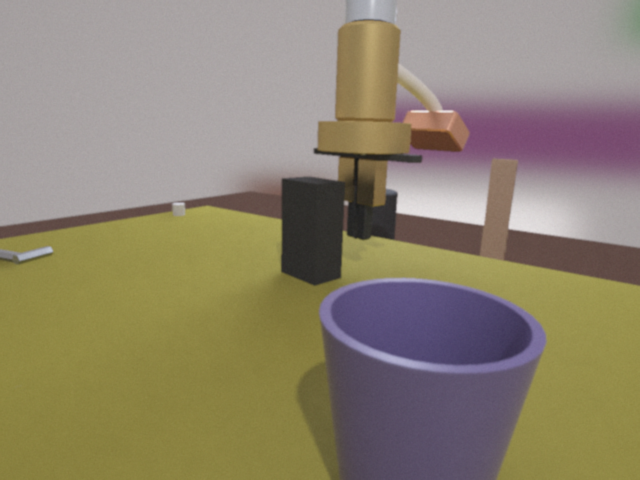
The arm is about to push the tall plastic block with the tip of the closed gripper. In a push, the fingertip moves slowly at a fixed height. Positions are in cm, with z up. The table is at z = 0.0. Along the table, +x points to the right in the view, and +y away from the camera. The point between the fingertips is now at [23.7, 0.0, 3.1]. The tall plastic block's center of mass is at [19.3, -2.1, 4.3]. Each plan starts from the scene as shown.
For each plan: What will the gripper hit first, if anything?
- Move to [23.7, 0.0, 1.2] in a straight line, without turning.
Nothing
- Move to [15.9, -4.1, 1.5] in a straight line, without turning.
The tall plastic block
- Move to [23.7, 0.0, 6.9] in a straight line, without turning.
Nothing
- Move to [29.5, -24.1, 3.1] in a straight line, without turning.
Nothing
